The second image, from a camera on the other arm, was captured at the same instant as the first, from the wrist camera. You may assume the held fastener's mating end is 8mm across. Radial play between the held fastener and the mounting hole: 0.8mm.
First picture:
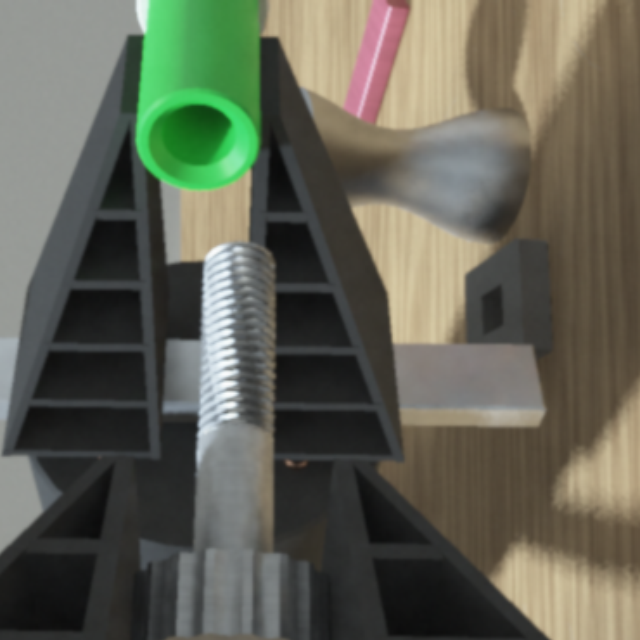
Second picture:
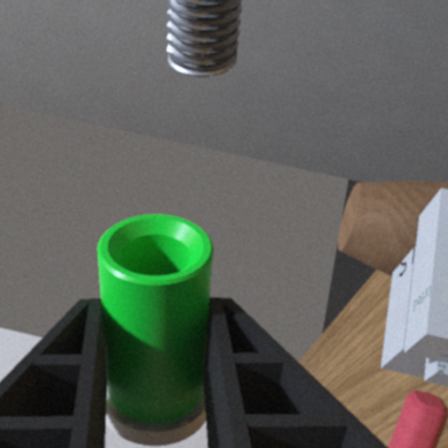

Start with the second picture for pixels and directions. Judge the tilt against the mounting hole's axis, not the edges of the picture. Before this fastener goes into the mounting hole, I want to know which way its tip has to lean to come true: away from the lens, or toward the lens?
Toward the lens

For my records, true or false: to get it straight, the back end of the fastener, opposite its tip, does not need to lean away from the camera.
False

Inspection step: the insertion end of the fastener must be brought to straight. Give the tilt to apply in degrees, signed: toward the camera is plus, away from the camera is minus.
7°

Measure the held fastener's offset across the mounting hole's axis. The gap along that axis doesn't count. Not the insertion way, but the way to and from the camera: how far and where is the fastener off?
3.3 mm too far from the camera

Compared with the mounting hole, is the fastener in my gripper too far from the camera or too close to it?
It's too far from the camera.

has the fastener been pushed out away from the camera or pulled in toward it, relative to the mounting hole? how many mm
pushed out away from the camera, 3.3 mm

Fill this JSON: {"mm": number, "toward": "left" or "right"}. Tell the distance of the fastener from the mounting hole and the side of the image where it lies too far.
{"mm": 5.0, "toward": "right"}
